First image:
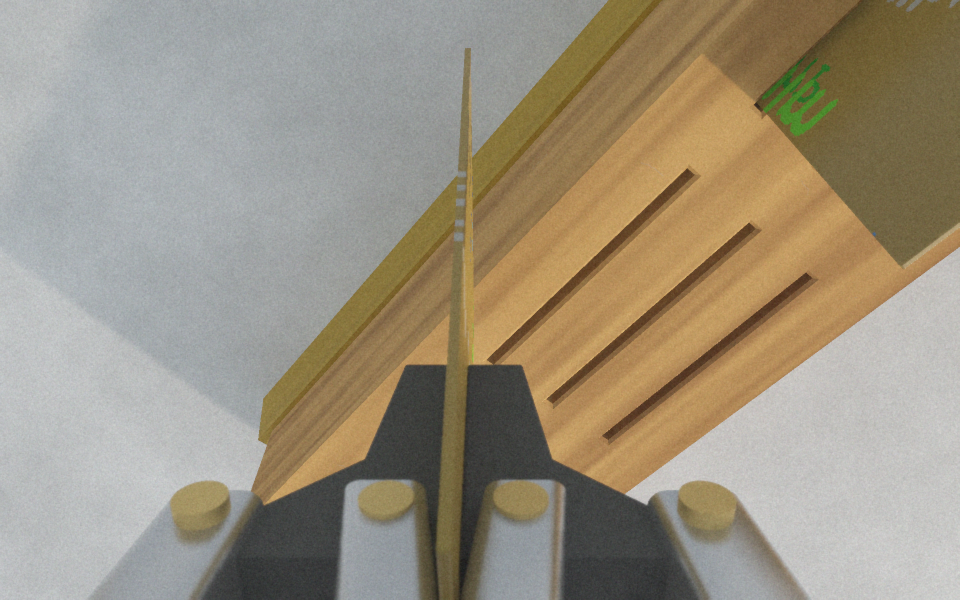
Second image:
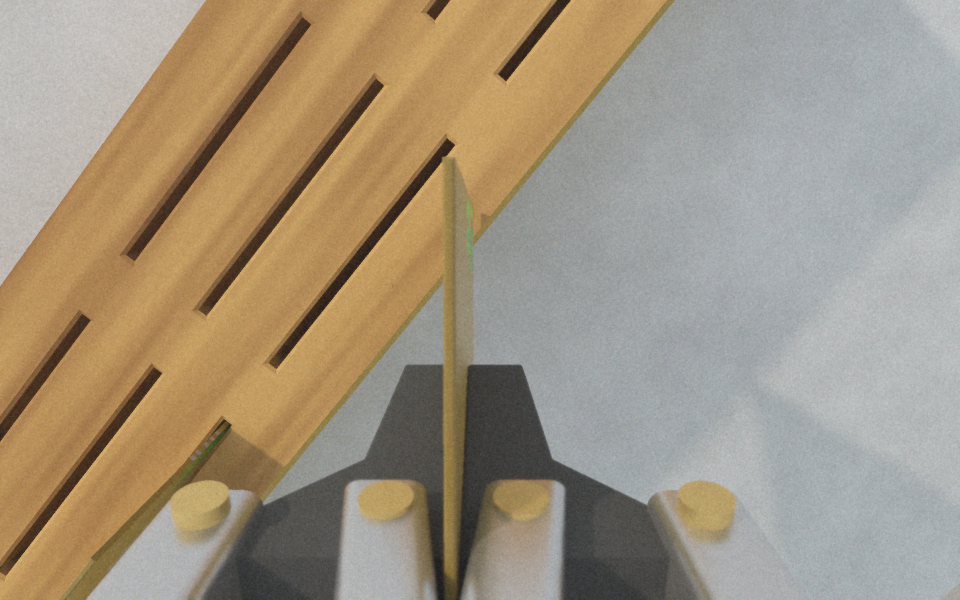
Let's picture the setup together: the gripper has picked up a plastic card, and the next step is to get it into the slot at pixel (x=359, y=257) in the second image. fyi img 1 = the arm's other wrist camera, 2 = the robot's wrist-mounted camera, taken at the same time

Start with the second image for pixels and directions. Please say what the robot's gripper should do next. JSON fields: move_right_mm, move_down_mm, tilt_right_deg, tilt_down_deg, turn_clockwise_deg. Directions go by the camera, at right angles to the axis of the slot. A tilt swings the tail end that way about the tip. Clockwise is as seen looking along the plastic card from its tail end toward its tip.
{"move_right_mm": -21.0, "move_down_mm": -17.3, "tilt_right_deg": 1, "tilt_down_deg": 5, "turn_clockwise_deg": 39}
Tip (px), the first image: [470, 203]
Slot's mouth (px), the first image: [582, 276]
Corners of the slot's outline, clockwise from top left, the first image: [487, 360], [686, 171], [694, 178], [494, 365]
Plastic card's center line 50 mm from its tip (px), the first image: [463, 418]
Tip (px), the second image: [471, 351]
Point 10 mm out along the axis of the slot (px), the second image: [350, 263]
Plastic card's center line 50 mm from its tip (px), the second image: [463, 415]
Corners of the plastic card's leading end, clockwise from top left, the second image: [468, 213], [473, 213], [473, 484], [469, 484]
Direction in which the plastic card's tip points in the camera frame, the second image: [0.00, -0.09, 1.00]
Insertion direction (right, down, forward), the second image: [-0.01, -0.18, 0.98]
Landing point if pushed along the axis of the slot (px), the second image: [471, 346]
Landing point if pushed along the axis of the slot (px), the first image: [470, 192]
